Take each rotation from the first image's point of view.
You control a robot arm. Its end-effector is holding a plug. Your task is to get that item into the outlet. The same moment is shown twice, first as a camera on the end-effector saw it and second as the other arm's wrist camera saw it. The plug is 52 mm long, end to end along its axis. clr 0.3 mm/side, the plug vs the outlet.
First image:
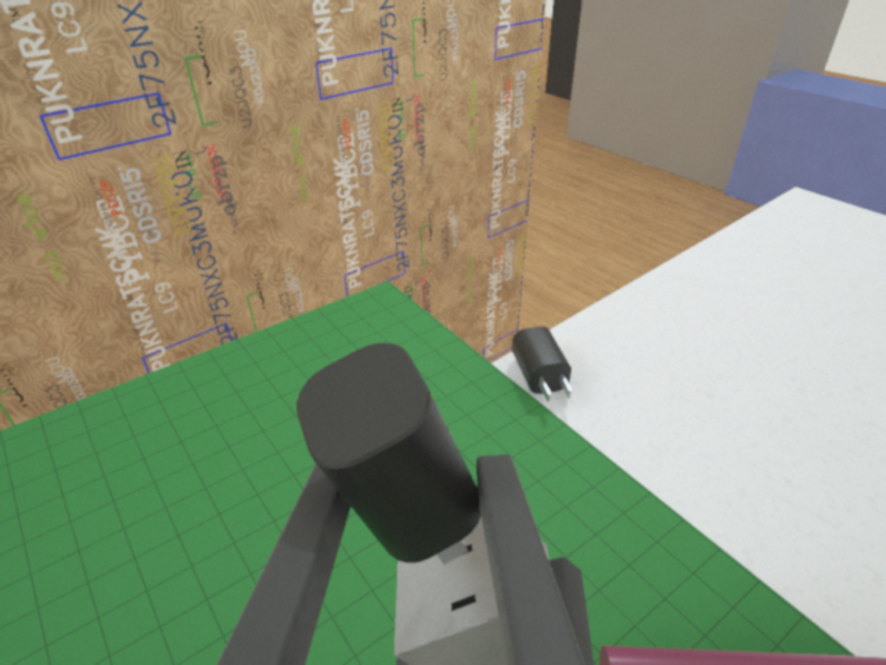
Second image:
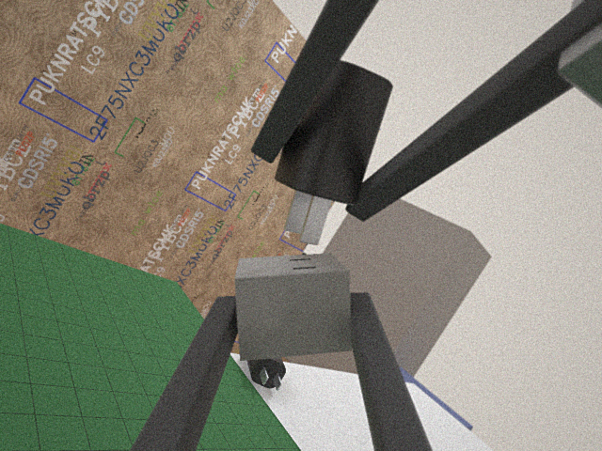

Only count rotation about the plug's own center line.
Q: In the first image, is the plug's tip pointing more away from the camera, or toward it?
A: away
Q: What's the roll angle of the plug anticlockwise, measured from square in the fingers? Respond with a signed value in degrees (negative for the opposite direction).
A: 21
